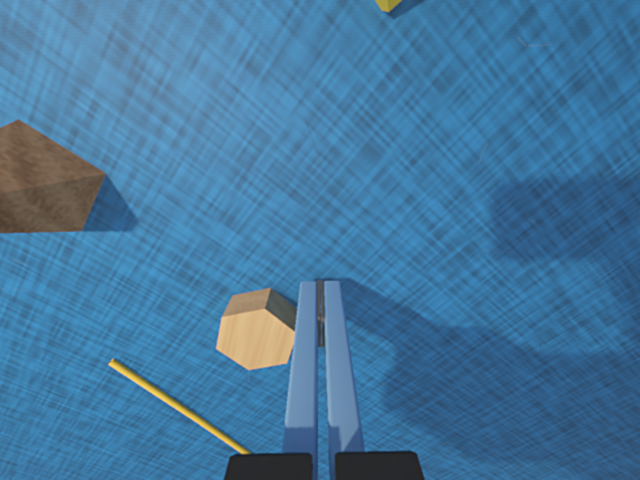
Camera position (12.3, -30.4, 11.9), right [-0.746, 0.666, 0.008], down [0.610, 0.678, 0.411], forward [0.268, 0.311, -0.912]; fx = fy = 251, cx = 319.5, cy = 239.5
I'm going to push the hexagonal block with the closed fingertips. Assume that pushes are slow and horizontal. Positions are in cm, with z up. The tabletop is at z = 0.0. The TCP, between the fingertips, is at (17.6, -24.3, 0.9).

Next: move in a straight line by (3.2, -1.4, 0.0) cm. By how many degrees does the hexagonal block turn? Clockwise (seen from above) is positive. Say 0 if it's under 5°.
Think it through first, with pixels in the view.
The push goes from (320, 293) to (260, 309).
In the view, it goes mostly left.
The center of mass is at (259, 329).
The push's line passes above the center of mass.
Pushing left, above the center of mass, turns it counterclockwise.
Answer: -31

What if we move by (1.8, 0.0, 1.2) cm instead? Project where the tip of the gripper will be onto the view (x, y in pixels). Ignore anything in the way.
(294, 326)
